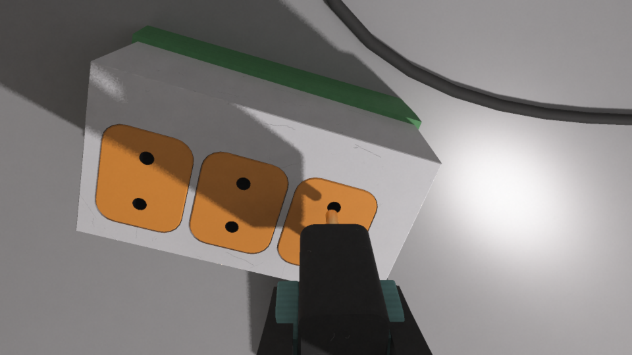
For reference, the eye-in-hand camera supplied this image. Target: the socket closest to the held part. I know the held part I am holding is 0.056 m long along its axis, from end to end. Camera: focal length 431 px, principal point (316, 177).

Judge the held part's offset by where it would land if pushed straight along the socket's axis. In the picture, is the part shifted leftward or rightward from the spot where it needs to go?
It's shifted rightward.

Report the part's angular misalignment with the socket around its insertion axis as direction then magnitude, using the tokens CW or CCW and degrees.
CCW 17

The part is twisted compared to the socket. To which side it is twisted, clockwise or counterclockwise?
Counterclockwise

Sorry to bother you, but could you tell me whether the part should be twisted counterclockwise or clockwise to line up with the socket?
Clockwise
